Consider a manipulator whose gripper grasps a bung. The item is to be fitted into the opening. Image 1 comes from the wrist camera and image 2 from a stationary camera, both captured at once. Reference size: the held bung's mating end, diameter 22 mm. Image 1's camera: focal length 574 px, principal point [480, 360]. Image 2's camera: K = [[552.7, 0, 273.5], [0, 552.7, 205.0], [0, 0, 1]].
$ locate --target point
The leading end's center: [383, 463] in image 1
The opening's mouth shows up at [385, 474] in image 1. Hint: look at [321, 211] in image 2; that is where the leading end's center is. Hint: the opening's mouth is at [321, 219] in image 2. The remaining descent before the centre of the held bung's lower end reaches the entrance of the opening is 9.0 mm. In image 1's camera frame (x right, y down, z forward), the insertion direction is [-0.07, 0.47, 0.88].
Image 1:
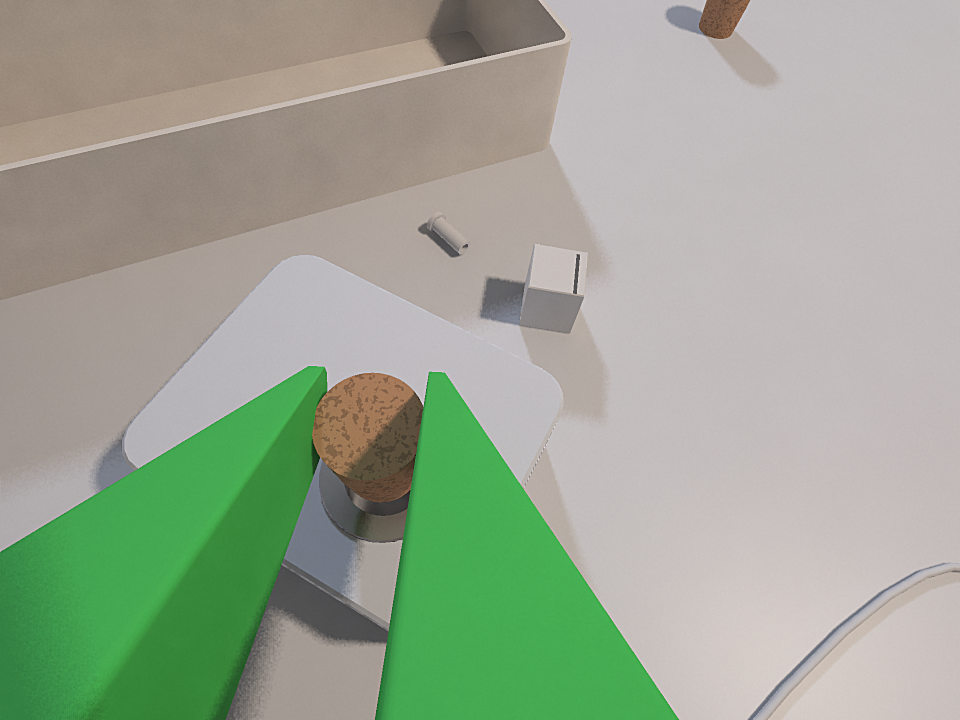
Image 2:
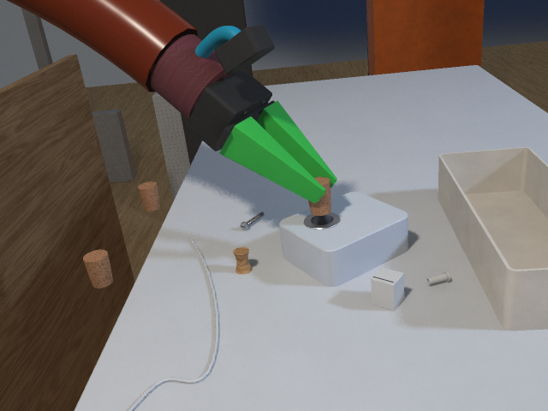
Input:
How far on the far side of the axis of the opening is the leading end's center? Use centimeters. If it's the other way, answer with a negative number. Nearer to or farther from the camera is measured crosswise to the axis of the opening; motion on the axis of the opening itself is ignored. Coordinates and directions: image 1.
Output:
0.0

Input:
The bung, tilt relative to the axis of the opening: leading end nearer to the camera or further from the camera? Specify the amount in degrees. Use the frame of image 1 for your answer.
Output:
3 degrees further

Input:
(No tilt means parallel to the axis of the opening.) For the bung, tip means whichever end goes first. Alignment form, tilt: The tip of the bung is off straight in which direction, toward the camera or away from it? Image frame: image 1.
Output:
The tip is off straight by 3° away from the camera.
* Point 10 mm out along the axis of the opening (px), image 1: [382, 462]
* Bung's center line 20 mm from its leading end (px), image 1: [374, 440]
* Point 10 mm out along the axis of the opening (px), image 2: [321, 210]
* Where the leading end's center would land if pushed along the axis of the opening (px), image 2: [321, 219]
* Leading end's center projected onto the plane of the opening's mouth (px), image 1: [385, 474]

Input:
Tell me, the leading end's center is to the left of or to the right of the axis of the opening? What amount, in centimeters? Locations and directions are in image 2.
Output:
0.0 cm
